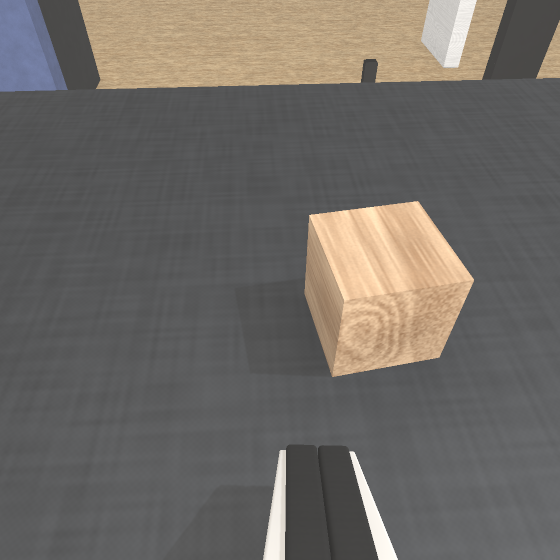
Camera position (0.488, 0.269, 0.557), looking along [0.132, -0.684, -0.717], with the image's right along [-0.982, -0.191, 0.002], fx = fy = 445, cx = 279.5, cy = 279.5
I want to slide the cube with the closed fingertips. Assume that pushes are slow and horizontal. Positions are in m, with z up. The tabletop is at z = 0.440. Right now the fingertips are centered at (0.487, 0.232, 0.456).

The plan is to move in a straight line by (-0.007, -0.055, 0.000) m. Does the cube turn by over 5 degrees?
Yes.

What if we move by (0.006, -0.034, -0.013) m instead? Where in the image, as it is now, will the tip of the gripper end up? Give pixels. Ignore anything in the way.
(307, 380)

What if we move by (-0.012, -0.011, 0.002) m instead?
(375, 441)

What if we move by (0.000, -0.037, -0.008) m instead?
(331, 363)
